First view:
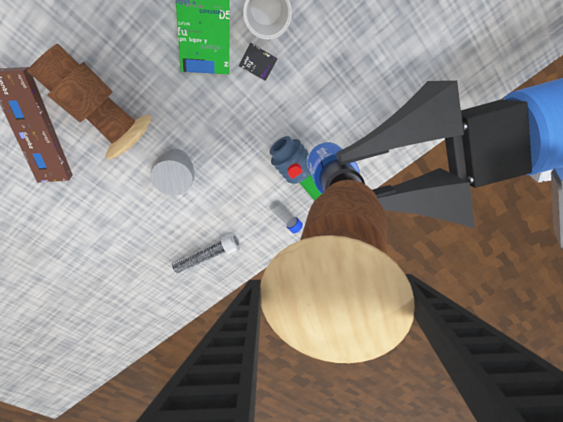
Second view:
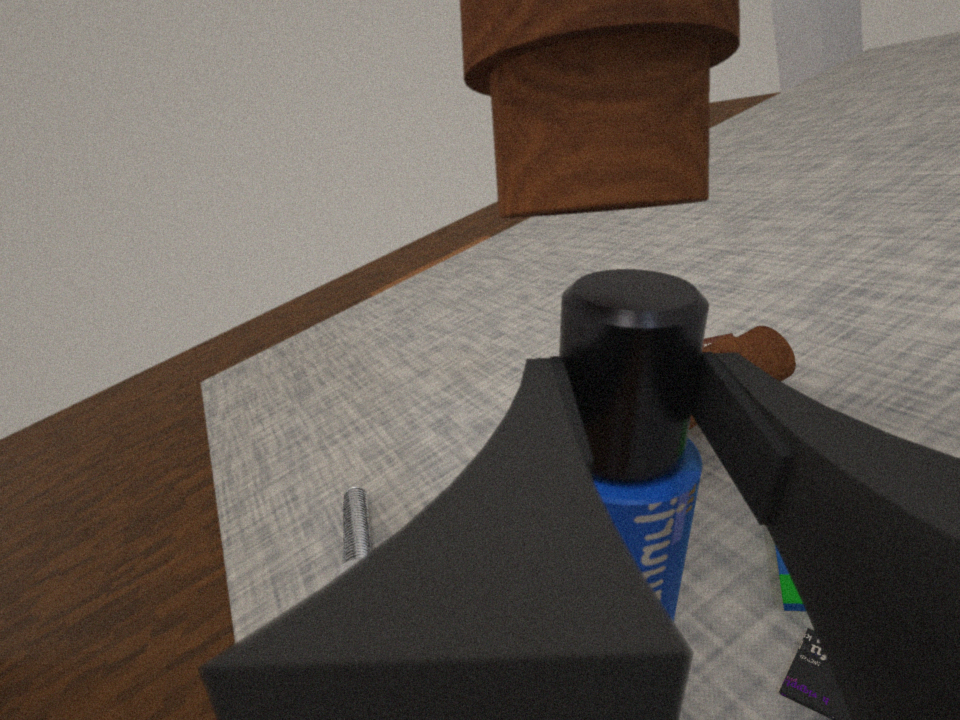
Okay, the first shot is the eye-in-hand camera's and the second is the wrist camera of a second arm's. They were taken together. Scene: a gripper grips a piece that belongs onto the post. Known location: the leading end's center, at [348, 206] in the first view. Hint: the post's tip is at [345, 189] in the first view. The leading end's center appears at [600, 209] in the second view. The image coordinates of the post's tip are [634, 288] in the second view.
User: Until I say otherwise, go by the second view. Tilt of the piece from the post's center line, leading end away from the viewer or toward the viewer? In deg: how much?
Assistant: 14 deg toward

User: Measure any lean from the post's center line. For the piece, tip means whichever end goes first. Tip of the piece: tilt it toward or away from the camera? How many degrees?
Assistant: Away, 14°
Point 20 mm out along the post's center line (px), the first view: [352, 198]
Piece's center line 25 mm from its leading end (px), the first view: [345, 226]
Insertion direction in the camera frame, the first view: [-0.02, -0.32, 0.95]
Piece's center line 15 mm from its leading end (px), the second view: [597, 114]
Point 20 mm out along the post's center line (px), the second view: [646, 168]
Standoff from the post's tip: 13.3 mm
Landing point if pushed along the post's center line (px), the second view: [594, 285]
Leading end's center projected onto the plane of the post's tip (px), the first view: [344, 200]
